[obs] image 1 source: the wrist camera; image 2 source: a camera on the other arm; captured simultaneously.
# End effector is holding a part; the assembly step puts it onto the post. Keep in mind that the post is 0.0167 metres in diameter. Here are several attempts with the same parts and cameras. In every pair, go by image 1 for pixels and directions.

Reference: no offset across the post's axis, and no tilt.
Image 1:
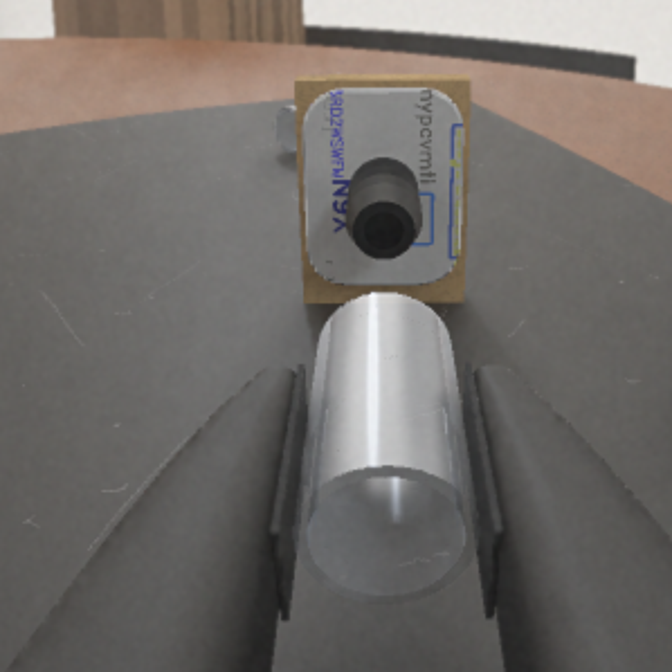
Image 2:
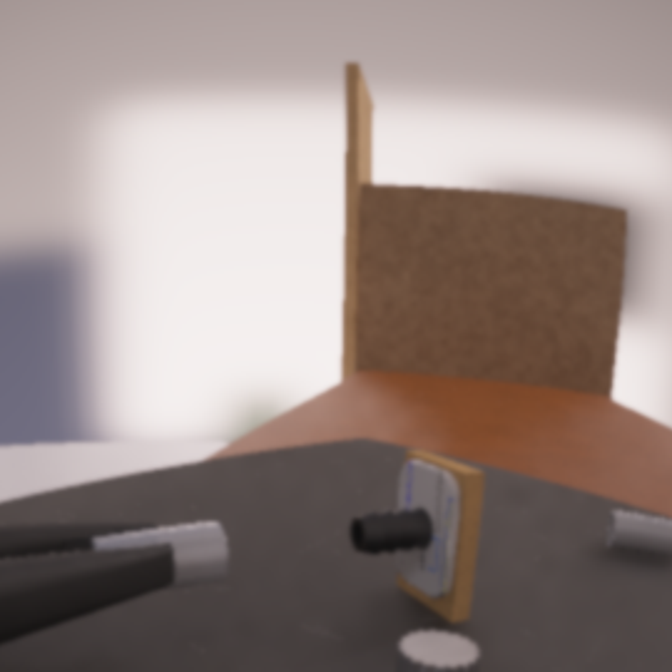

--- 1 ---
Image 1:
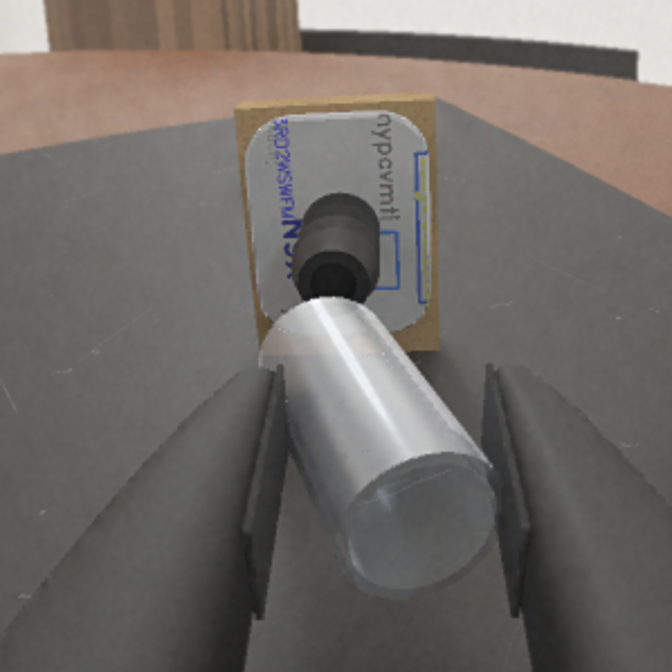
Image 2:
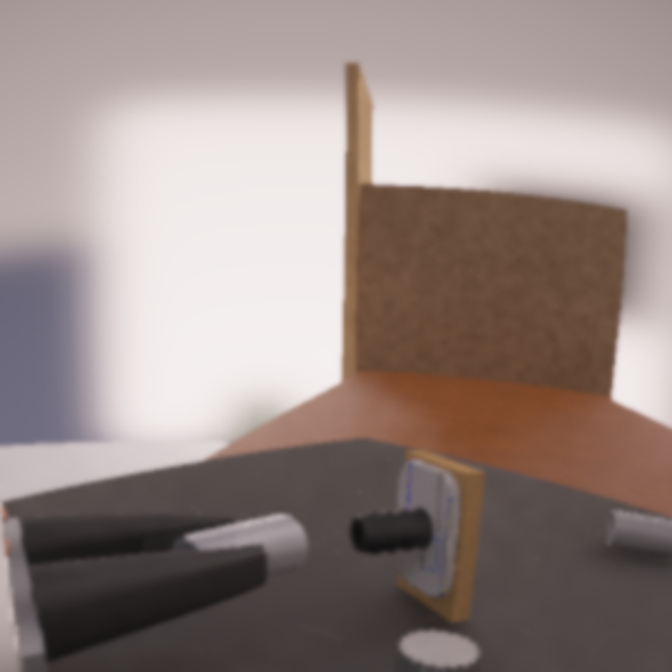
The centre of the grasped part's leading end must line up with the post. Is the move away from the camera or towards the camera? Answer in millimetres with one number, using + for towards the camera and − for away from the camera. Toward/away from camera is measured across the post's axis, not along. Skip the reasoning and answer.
0
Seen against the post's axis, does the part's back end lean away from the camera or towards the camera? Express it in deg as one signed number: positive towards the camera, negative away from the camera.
4
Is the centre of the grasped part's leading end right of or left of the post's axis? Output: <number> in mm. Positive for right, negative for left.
0
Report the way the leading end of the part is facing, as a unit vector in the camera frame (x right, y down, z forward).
[-0.33, -0.42, 0.85]

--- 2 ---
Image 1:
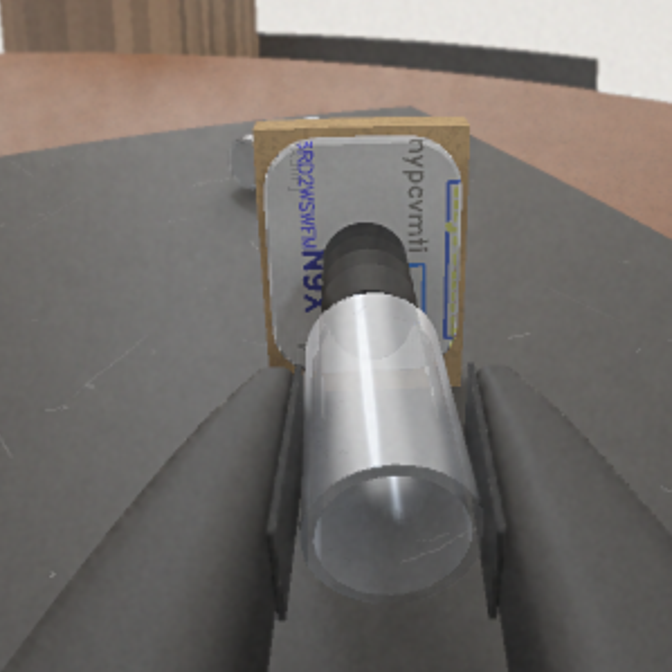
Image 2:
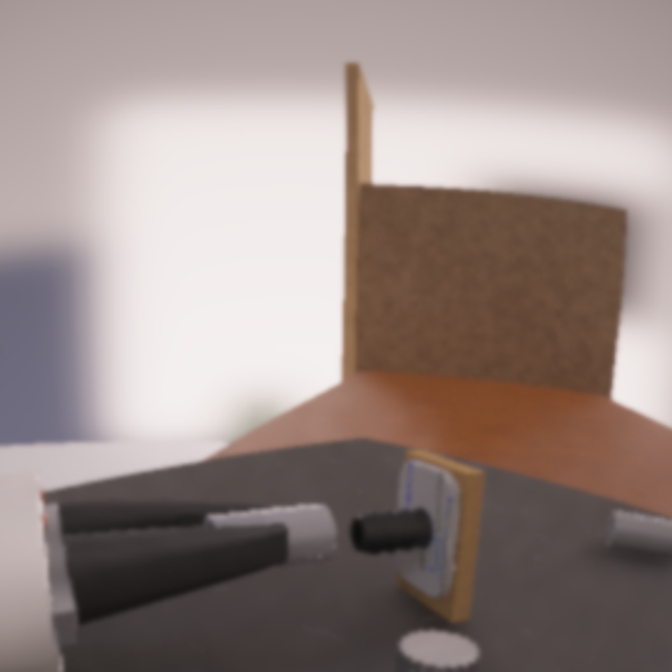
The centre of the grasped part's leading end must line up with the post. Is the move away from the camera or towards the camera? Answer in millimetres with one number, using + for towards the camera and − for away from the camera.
-2
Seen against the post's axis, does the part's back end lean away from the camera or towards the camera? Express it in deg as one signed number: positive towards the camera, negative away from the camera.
0
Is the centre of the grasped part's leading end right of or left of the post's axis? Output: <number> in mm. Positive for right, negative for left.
0
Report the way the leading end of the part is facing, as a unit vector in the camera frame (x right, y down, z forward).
[-0.08, -0.46, 0.89]

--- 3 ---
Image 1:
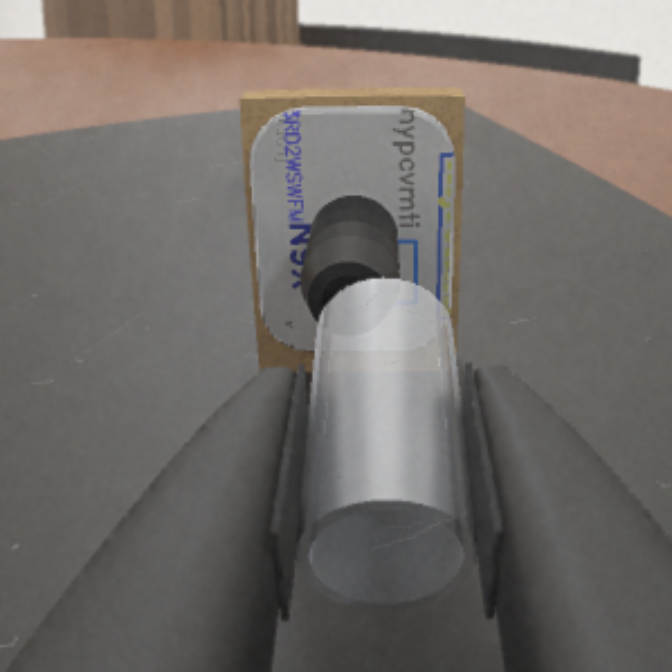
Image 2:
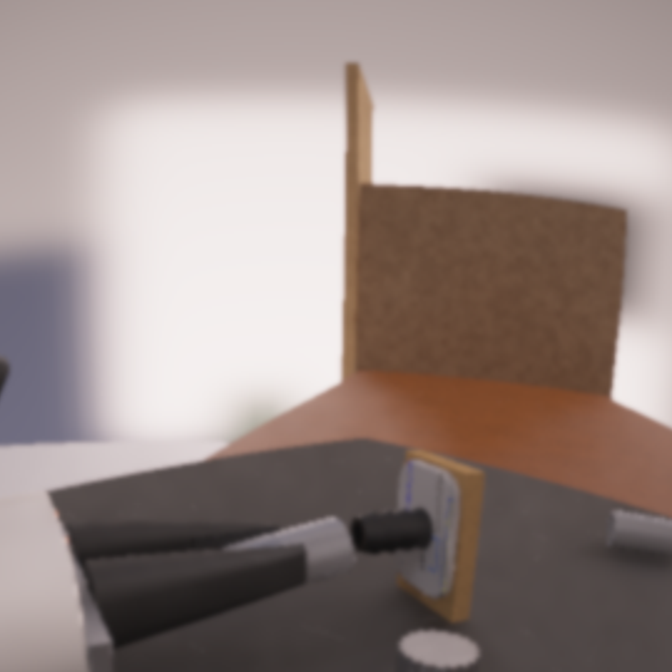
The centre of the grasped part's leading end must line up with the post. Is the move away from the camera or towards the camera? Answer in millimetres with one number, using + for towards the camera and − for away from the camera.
1
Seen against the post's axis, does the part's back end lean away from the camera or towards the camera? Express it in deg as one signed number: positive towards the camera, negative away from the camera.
-9
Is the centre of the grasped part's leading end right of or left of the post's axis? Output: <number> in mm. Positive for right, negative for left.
6
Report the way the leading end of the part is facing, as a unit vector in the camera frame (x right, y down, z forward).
[-0.02, -0.60, 0.80]

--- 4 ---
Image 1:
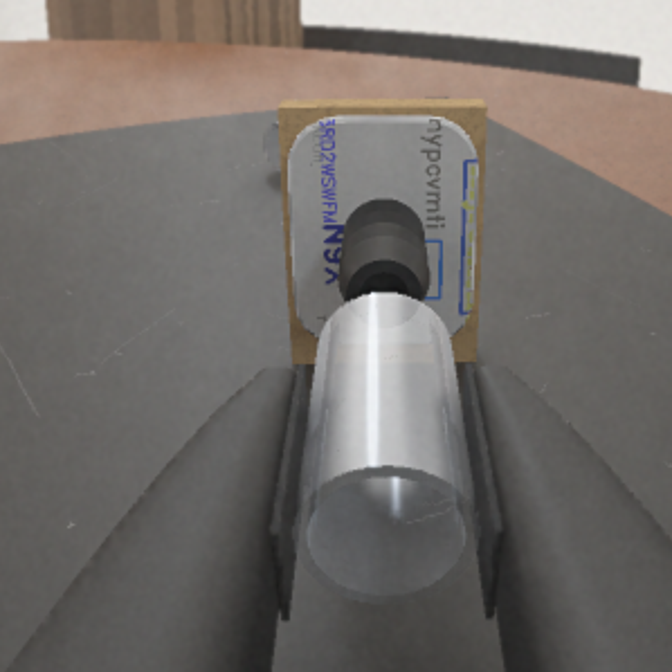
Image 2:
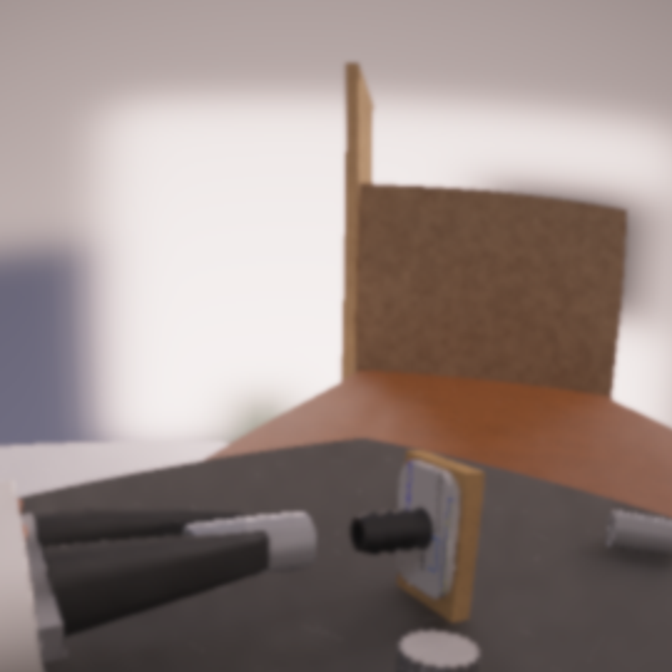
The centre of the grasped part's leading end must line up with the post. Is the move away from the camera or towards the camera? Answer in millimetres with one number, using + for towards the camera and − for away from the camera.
0
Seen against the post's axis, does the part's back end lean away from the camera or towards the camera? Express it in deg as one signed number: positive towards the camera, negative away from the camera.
0
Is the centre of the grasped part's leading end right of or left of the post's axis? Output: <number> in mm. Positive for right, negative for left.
0
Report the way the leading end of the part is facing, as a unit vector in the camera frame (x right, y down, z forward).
[-0.02, -0.46, 0.89]
